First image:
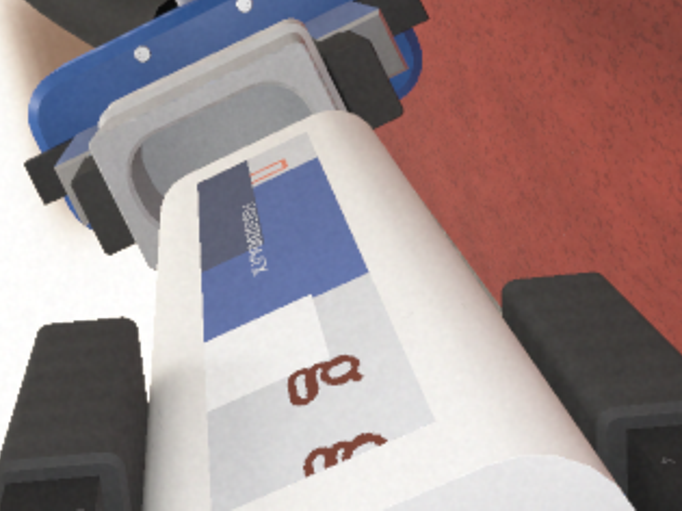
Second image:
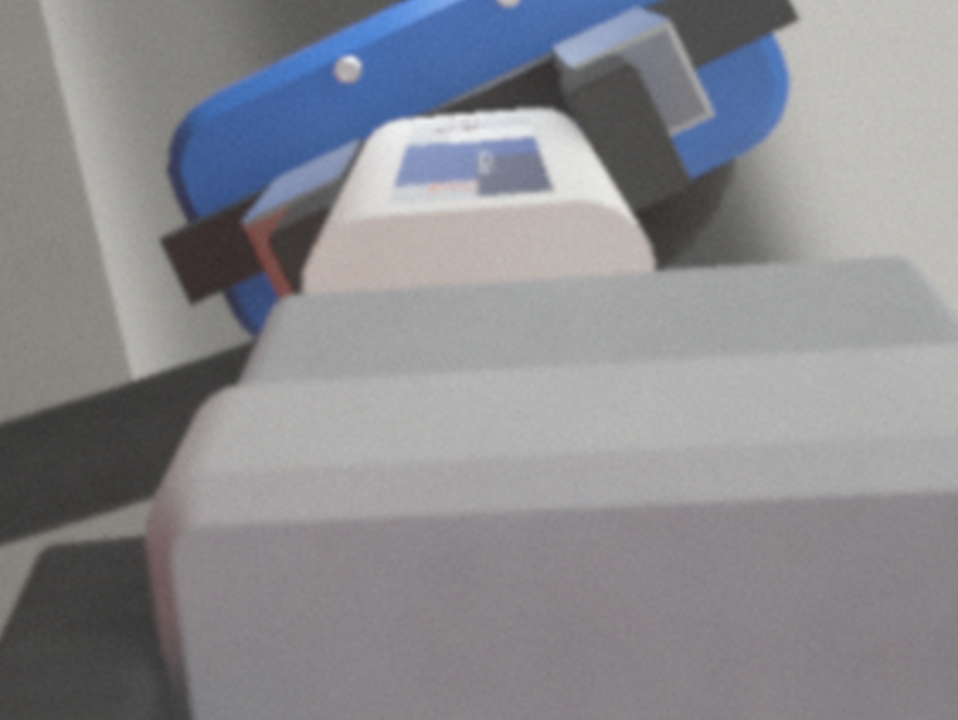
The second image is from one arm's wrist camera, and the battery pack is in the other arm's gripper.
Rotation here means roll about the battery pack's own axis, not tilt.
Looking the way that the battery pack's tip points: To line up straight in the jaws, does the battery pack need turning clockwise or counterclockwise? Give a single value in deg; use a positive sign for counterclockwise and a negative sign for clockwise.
-21

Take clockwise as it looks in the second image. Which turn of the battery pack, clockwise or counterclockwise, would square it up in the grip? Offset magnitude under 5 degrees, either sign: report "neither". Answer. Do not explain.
Counterclockwise

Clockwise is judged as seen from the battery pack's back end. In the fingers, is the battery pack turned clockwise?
No

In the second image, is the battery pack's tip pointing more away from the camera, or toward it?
Toward
